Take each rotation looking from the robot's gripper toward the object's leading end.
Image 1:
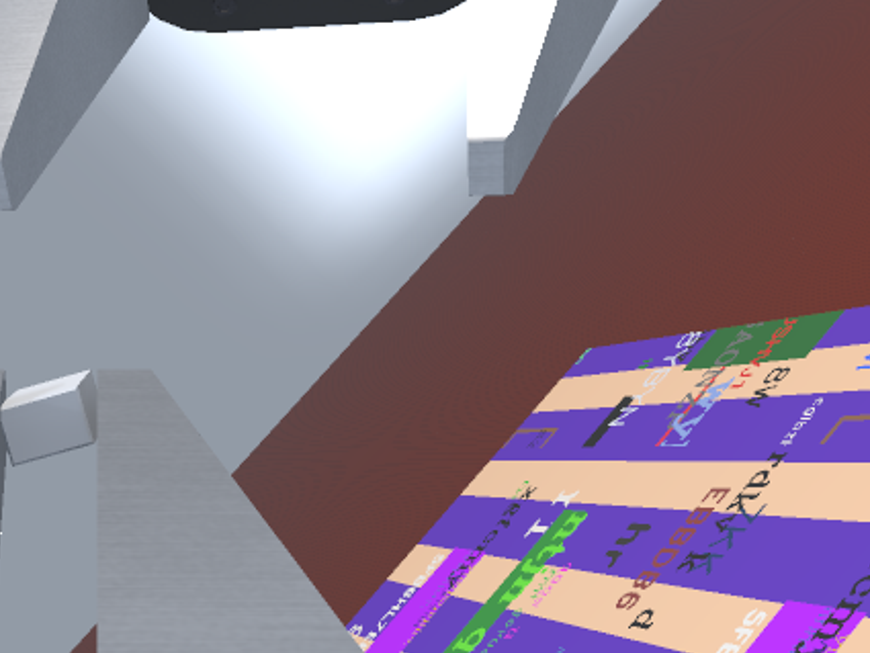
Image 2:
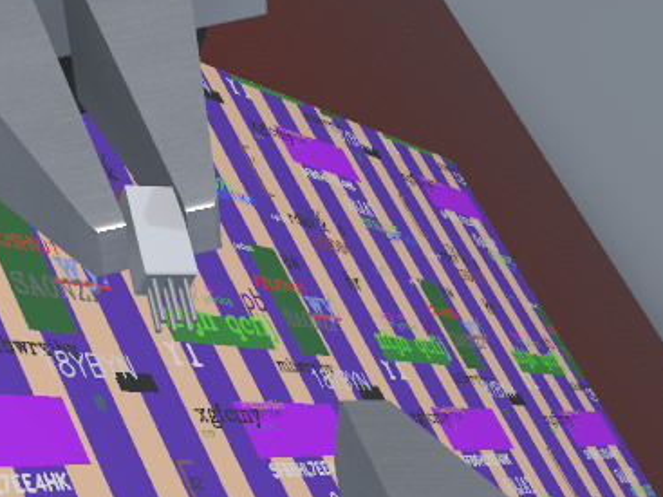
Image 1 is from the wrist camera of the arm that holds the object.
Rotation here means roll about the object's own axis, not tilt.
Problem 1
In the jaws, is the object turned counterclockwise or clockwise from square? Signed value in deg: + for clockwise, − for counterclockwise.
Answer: -16

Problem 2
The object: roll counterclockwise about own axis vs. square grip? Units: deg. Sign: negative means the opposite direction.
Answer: 16
